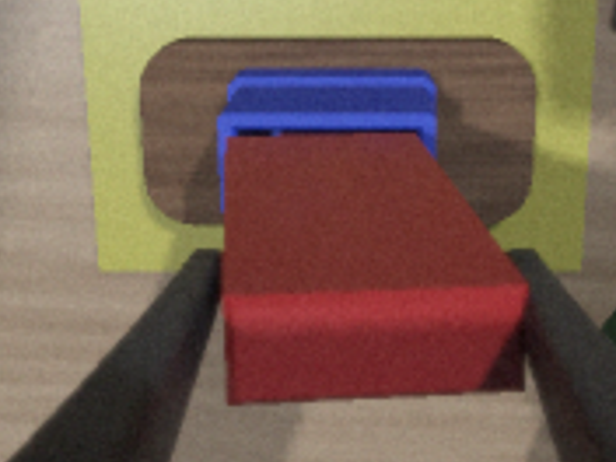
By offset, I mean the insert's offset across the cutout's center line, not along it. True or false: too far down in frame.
False

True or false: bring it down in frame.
True

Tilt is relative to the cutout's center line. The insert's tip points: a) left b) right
a

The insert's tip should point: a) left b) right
b

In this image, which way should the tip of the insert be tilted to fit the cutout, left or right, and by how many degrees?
Right, 6 degrees
